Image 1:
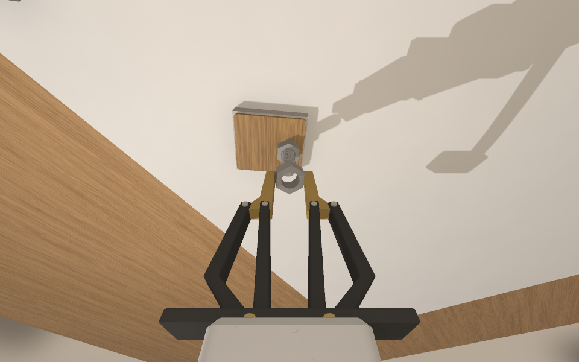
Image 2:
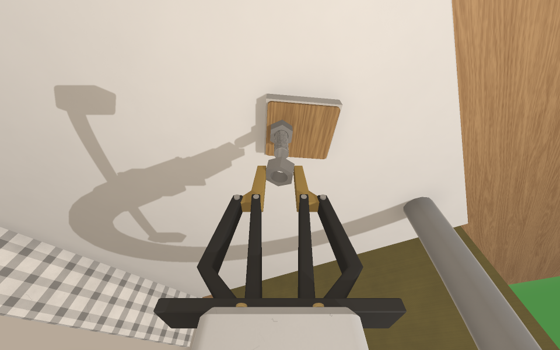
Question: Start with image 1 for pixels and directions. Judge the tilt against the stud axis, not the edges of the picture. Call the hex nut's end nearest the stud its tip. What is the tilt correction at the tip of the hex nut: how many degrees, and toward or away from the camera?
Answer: 8° toward the camera

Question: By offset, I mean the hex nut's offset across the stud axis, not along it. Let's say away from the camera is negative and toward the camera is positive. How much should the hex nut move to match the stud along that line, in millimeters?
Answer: -4.8 mm

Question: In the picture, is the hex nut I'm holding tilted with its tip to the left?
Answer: Yes

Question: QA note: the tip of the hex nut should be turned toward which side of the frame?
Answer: Right

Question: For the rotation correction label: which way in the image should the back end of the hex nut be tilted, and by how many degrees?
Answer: Left, 9°
